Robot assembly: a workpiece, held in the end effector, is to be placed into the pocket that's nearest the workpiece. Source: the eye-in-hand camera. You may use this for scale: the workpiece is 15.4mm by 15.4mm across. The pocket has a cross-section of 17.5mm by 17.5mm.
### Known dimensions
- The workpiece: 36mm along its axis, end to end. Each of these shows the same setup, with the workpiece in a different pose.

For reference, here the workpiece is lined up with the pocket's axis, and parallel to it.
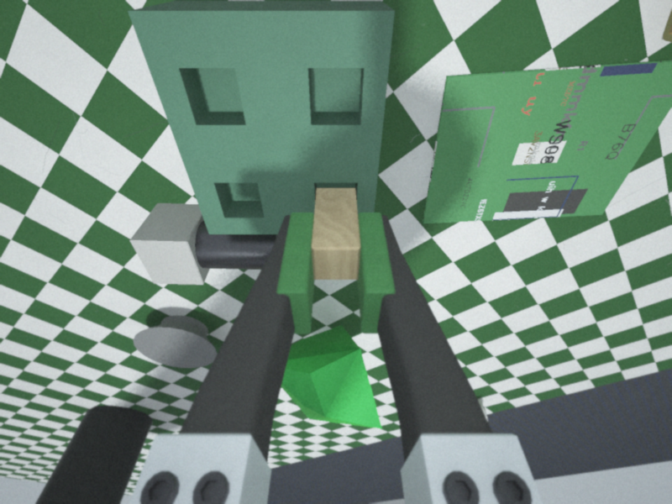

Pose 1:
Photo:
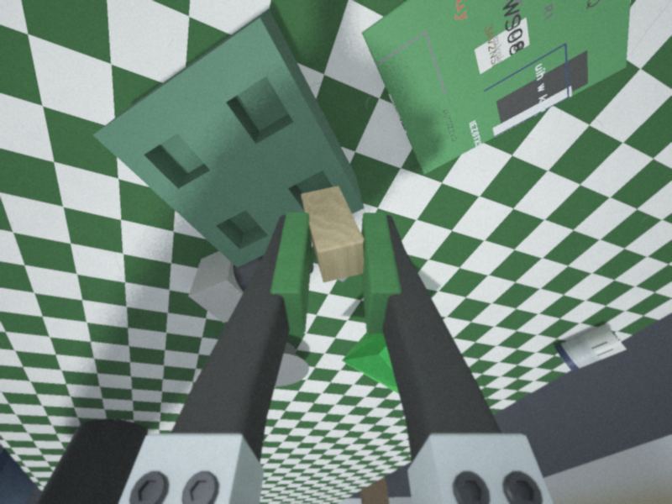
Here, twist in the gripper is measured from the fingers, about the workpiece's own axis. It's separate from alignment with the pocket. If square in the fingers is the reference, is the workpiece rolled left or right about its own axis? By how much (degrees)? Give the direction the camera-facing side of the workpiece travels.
left, 6°
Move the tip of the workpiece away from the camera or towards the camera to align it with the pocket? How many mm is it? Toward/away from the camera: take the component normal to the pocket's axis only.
away, 2.2 mm
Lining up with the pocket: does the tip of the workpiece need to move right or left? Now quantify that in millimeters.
left, 2.7 mm
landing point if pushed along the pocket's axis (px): [320, 189]

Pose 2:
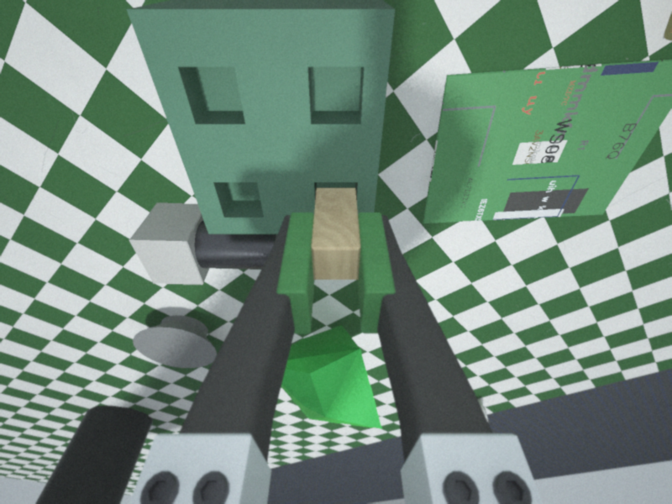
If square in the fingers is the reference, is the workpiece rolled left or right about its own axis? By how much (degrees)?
0°
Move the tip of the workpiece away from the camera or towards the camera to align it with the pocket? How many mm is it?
towards, 0.4 mm
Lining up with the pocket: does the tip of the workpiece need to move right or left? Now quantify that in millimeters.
0.0 mm
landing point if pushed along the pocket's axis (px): [336, 201]

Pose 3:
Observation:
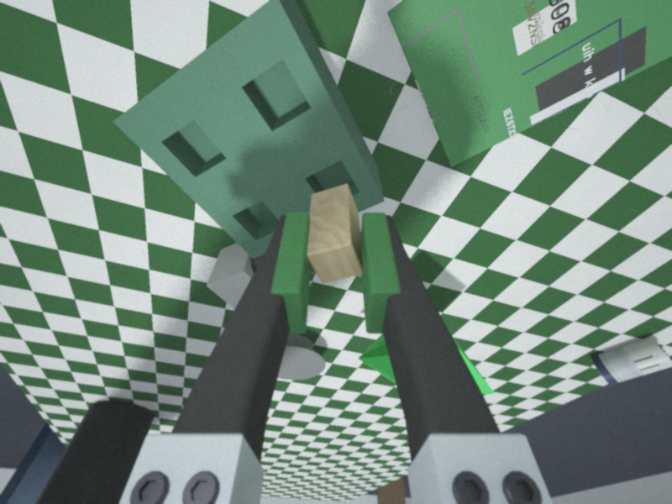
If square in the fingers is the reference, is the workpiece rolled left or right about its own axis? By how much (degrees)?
left, 19°
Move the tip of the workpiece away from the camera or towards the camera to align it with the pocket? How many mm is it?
towards, 2.9 mm
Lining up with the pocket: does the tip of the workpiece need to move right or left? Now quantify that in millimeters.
left, 1.3 mm
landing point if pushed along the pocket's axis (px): [335, 191]

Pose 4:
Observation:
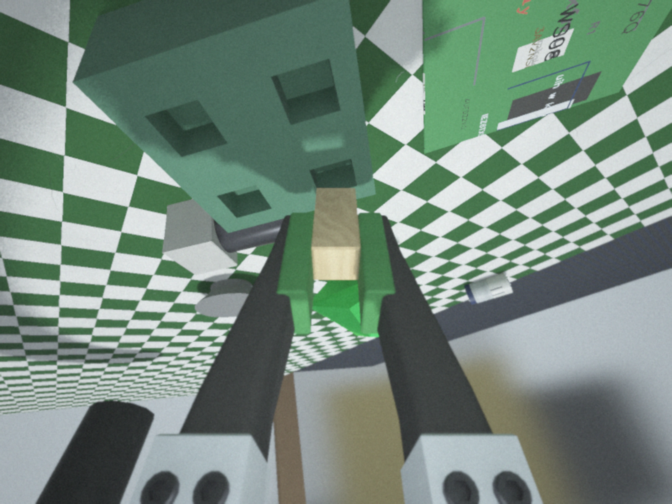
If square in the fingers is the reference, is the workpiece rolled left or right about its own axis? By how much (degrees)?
0°
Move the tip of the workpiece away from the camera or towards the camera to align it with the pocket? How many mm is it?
towards, 2.5 mm
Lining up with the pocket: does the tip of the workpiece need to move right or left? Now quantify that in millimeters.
right, 1.5 mm
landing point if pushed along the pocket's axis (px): [331, 183]

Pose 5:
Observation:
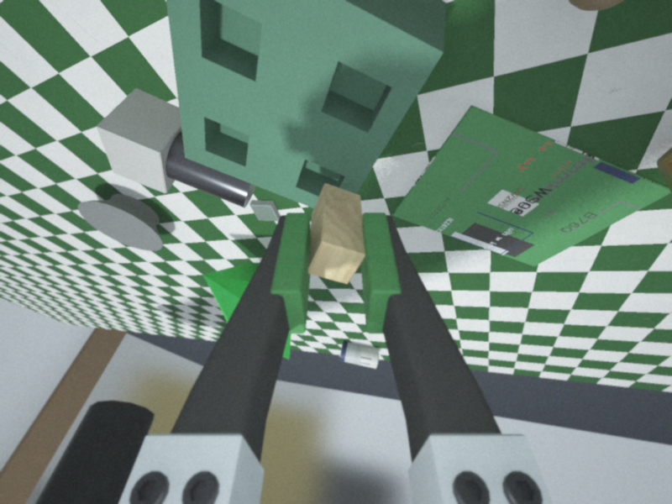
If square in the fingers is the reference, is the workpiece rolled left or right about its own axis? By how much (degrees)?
right, 22°
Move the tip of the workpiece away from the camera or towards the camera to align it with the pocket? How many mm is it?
towards, 0.5 mm
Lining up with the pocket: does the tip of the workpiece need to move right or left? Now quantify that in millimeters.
left, 9.2 mm
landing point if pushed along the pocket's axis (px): [339, 189]

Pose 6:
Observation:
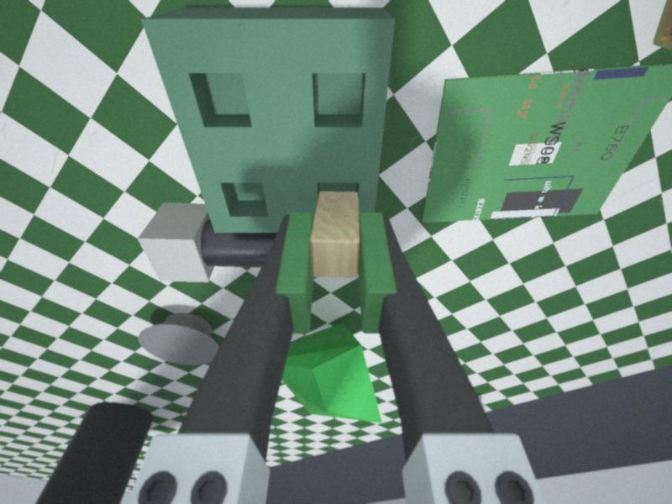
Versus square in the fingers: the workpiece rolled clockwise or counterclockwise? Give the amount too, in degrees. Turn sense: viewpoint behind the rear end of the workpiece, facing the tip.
0°
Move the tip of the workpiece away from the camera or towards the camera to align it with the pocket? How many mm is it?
towards, 0.1 mm
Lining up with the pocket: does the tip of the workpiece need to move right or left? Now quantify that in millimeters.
left, 0.2 mm
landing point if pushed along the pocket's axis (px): [338, 200]

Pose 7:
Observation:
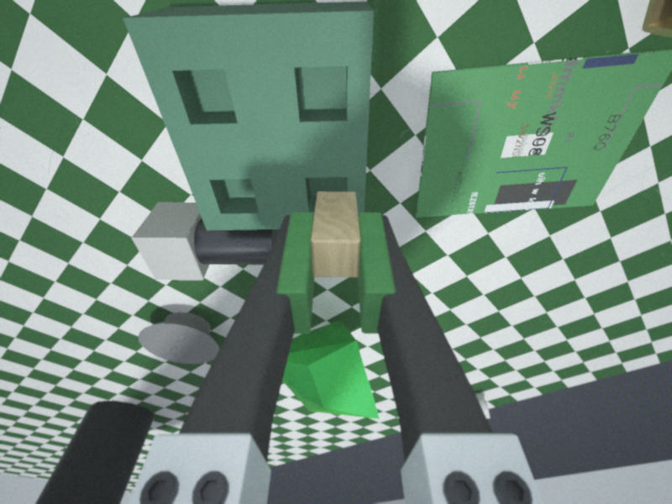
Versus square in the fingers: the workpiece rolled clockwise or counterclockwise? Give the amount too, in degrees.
0°
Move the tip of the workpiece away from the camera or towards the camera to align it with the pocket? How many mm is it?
towards, 1.4 mm
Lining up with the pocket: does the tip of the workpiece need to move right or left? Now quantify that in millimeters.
left, 4.1 mm
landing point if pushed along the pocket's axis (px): [336, 198]
